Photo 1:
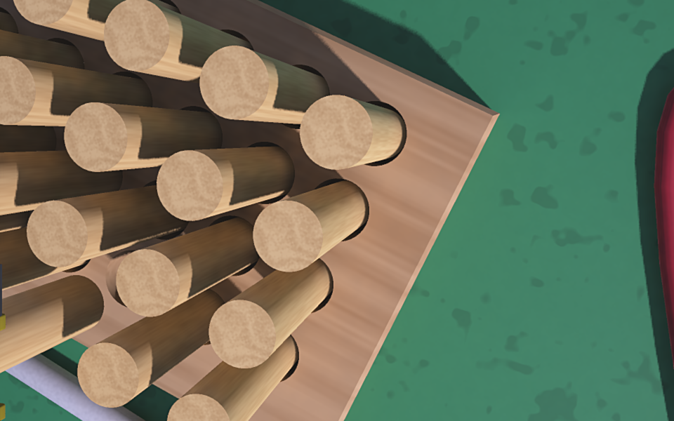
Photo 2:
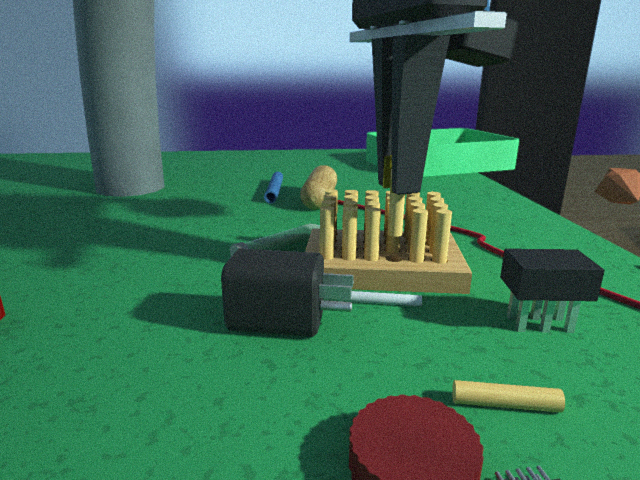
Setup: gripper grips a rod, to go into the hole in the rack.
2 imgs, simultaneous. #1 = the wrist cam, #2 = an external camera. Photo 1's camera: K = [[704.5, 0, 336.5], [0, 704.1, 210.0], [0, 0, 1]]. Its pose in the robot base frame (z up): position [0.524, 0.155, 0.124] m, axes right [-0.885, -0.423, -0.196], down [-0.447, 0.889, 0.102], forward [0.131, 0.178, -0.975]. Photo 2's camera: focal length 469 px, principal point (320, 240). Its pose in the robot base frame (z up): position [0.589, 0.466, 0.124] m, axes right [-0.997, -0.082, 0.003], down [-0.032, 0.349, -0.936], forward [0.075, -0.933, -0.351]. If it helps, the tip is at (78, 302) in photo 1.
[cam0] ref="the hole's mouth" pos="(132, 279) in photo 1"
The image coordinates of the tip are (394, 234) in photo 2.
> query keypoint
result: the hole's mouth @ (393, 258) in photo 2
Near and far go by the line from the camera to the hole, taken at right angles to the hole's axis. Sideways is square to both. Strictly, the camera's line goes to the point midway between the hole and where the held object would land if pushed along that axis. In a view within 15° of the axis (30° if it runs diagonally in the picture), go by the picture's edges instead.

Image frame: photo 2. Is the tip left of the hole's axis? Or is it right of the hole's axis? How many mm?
0 mm
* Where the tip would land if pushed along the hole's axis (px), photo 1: (129, 281)
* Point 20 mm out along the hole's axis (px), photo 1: (66, 306)
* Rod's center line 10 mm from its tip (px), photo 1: (37, 319)
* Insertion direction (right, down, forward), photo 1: [0.20, -0.10, 0.98]
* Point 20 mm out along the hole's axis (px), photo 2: (395, 227)
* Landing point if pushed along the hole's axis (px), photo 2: (393, 259)
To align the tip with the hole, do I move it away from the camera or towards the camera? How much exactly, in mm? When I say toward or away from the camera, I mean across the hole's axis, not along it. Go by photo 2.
1 mm away
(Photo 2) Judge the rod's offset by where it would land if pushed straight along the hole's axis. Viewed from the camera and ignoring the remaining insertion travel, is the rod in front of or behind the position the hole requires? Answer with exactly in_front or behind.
in_front
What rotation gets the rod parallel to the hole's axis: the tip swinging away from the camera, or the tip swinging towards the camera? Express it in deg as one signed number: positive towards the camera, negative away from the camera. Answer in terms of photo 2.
0
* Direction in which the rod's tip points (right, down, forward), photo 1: [0.20, -0.10, 0.98]
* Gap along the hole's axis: 16 mm
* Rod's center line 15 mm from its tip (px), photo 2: (396, 209)
